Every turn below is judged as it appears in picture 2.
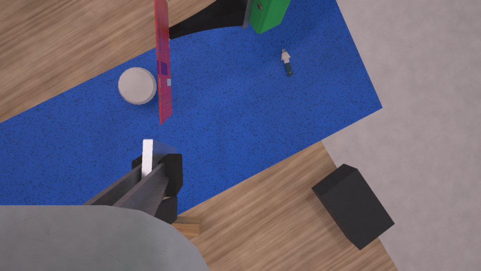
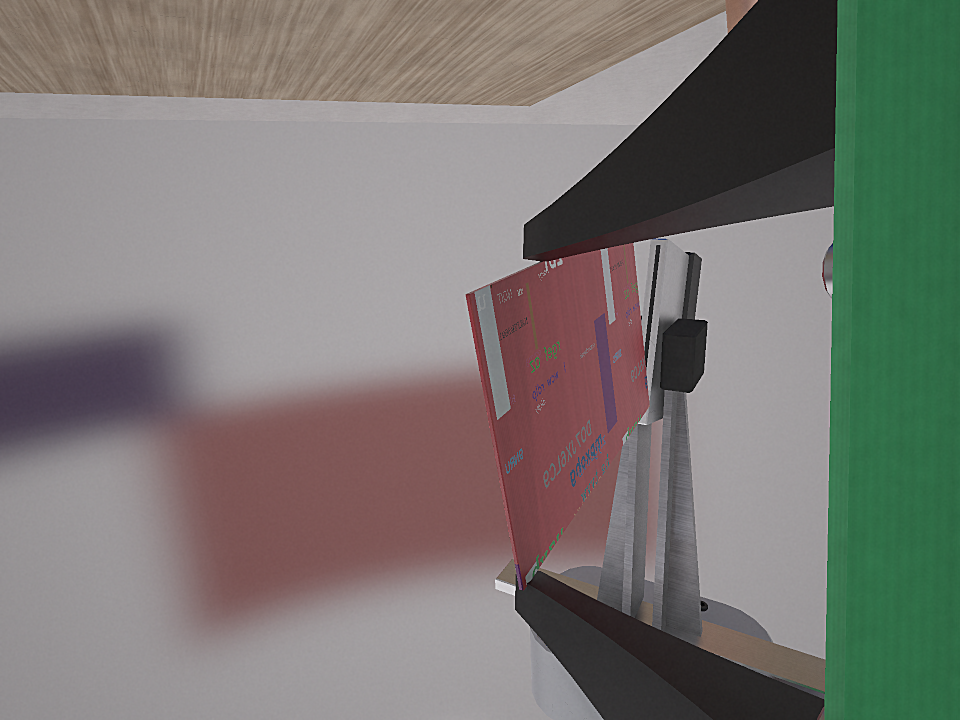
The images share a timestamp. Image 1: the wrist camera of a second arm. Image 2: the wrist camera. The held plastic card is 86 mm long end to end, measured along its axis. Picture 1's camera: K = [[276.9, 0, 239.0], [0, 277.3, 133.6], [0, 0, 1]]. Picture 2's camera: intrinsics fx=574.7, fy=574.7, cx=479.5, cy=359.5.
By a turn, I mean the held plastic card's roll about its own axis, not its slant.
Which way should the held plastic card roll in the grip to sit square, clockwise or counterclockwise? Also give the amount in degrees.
1° clockwise
